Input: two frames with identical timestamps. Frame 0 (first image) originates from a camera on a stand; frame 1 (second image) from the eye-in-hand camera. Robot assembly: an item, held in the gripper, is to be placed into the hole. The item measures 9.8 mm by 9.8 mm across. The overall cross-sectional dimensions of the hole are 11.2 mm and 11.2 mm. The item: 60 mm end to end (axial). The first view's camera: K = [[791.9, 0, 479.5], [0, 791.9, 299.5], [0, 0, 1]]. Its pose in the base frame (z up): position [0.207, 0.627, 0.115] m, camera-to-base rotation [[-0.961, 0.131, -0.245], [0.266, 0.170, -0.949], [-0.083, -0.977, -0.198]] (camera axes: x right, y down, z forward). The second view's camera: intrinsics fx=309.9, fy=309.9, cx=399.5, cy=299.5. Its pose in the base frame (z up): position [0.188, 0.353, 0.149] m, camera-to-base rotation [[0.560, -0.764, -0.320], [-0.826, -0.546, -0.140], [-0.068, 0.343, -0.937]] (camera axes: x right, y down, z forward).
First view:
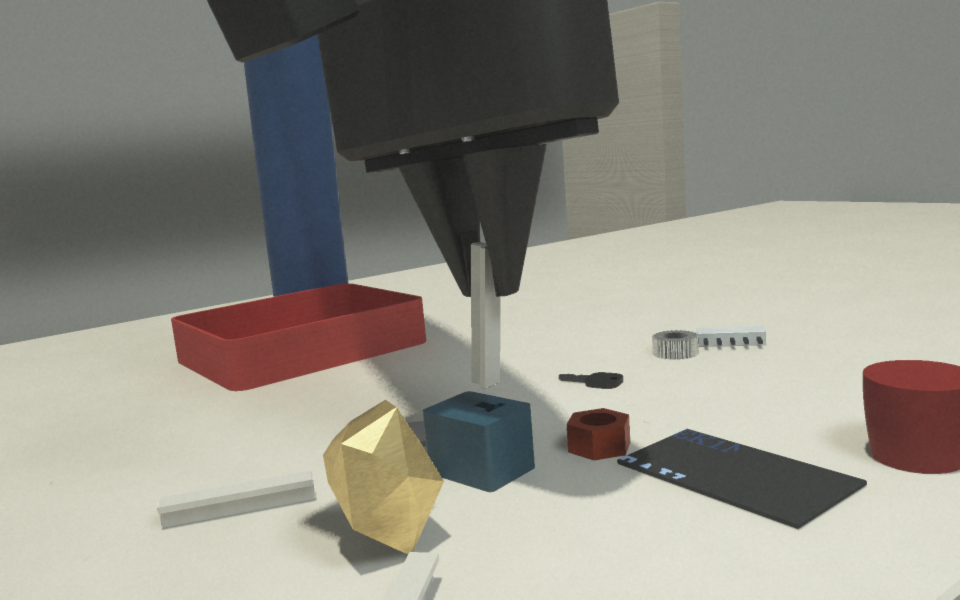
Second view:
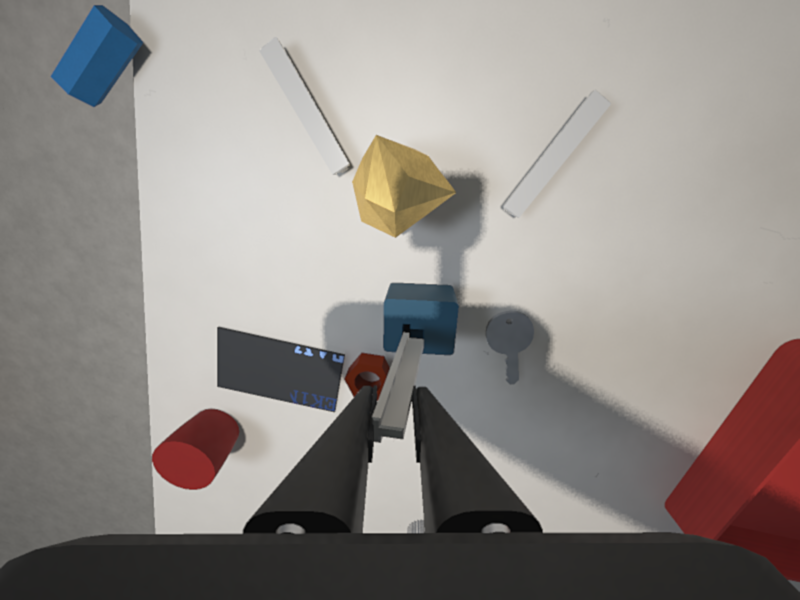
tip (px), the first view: (483, 383)
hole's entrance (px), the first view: (487, 405)
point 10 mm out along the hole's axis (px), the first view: (485, 383)
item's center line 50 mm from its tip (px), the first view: (483, 268)
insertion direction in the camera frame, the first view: [0.08, 0.98, 0.20]
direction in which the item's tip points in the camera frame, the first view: [0.00, 0.96, 0.27]
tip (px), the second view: (413, 342)
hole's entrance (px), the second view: (413, 334)
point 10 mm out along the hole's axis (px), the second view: (412, 343)
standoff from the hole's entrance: 9.9 mm
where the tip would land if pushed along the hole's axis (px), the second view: (414, 333)
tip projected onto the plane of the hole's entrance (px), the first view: (485, 406)
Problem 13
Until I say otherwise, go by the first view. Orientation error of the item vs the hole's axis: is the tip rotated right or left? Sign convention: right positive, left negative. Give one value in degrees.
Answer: -4.6
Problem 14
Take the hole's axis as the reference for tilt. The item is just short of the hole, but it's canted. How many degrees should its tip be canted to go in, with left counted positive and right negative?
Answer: -4.6°
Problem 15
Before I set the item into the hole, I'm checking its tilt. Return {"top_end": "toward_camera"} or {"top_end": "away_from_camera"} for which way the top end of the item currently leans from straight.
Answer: {"top_end": "toward_camera"}
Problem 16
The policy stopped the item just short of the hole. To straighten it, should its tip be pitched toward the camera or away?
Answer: Its tip should be pitched toward the camera.
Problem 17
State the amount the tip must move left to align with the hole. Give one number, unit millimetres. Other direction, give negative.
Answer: -0.9
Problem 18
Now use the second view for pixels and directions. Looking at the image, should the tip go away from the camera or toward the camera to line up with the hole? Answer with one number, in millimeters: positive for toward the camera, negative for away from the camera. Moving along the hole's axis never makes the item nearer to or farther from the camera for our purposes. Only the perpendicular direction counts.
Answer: -0.8
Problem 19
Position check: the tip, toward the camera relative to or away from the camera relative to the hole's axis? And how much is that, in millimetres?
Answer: toward, 0.8 mm
